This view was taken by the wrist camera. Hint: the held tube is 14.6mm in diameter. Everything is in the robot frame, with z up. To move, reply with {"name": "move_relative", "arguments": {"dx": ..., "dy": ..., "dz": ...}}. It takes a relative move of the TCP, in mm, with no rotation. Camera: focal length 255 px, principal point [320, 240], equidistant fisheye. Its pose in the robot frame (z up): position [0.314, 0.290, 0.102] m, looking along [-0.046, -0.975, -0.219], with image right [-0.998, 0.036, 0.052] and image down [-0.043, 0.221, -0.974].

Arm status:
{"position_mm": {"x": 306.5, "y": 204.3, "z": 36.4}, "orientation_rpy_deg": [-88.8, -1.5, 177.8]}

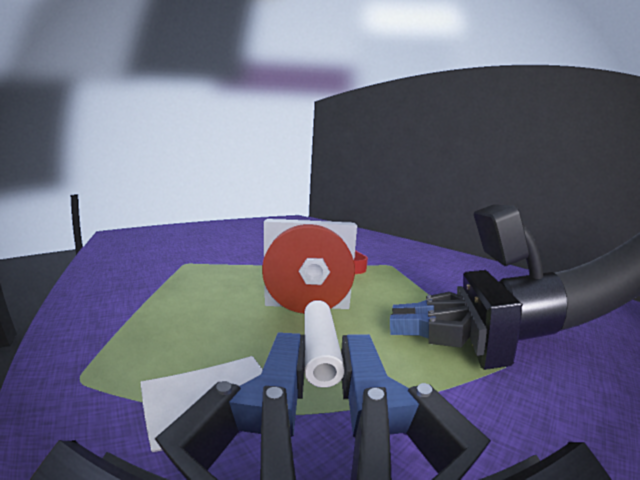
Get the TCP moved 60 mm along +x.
{"name": "move_relative", "arguments": {"dx": 60.0, "dy": 0.0, "dz": 0.0}}

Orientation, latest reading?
[-88.8, -1.5, 177.8]
